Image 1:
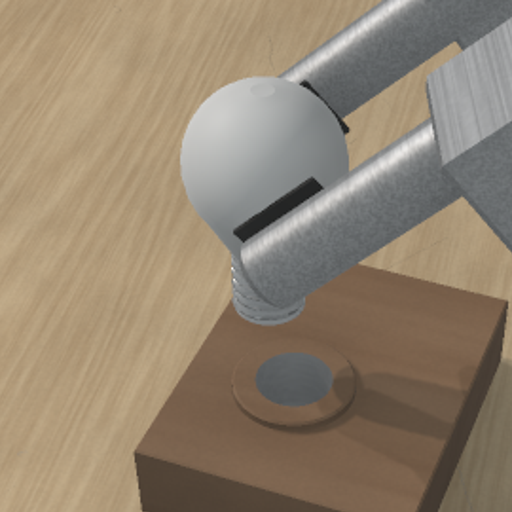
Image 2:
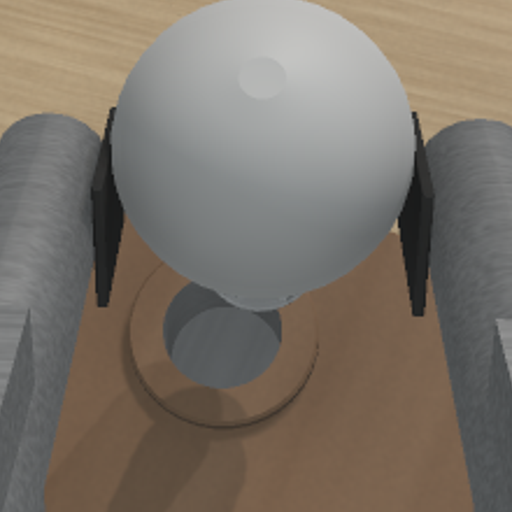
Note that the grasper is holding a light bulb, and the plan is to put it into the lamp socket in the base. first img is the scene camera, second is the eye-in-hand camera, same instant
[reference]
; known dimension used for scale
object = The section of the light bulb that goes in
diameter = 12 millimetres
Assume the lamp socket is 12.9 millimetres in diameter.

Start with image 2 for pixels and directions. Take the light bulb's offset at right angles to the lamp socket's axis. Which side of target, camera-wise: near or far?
Far.

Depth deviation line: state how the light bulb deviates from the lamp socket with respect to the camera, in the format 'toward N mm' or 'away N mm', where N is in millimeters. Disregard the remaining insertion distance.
away 3 mm

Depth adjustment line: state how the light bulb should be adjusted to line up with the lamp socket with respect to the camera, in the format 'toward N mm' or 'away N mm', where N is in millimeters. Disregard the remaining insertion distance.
toward 3 mm

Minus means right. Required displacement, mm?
5 mm
